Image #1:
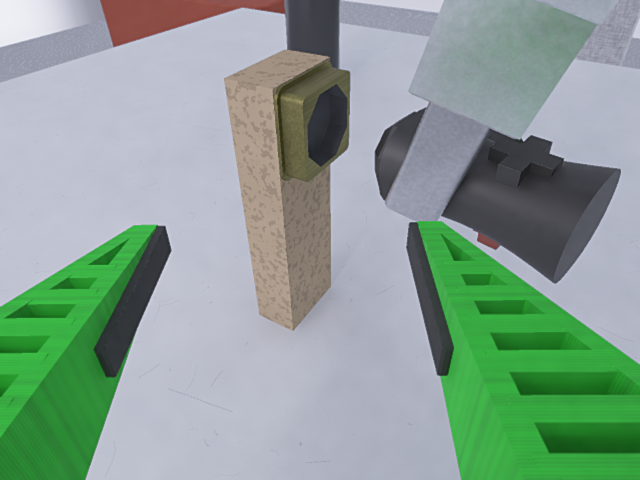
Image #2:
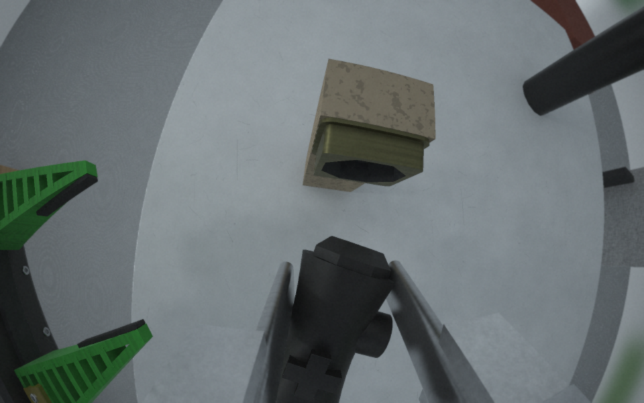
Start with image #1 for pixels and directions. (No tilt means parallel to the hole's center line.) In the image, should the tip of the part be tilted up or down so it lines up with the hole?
down
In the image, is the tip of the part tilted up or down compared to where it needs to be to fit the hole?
up
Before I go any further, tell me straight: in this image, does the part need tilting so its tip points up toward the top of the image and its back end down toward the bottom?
No
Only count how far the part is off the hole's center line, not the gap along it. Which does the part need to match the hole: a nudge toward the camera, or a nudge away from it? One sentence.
It needs a nudge toward the camera.
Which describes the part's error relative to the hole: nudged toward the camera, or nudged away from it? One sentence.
It's nudged away from the camera.
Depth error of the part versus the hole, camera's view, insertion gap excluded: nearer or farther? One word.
farther
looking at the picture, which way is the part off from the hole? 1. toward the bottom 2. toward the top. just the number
1
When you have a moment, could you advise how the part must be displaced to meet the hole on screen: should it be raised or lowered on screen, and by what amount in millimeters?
Raised, 2.3 mm
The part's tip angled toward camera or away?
away
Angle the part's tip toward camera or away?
toward
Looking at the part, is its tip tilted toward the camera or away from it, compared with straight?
away
